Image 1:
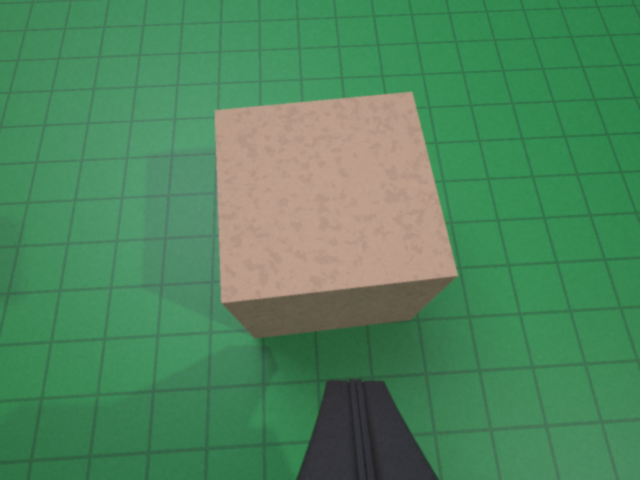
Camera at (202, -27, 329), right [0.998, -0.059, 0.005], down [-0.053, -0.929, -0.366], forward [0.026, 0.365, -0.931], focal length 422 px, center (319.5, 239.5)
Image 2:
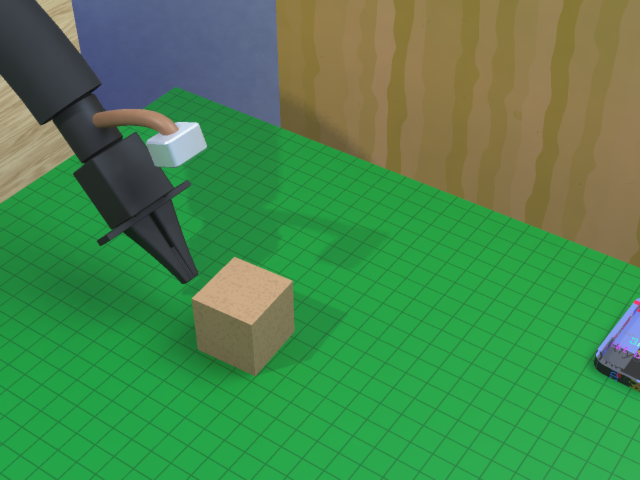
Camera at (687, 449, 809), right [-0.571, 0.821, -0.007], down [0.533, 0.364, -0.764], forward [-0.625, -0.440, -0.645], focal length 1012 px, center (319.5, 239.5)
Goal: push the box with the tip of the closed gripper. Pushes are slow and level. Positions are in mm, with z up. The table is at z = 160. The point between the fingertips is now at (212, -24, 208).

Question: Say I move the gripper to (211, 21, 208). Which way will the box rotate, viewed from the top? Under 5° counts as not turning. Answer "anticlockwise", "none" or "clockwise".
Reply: none
